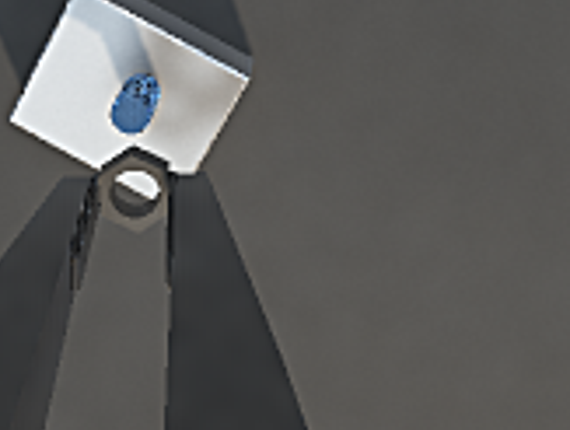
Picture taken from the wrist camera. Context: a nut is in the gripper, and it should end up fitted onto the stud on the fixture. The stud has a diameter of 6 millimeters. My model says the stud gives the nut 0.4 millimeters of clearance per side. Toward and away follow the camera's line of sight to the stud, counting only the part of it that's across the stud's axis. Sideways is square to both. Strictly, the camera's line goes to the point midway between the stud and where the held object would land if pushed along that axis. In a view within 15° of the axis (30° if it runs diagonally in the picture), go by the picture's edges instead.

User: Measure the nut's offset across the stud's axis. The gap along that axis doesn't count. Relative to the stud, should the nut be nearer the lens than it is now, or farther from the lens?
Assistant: Nearer

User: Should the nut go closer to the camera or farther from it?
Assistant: Closer

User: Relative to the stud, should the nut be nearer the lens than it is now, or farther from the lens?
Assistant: Nearer

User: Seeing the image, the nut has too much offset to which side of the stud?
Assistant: The right

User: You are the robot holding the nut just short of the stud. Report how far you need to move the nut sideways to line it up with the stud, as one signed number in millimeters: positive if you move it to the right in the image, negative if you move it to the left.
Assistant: -5 mm

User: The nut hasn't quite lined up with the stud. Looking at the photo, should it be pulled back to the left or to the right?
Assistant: It should be pulled back to the left.
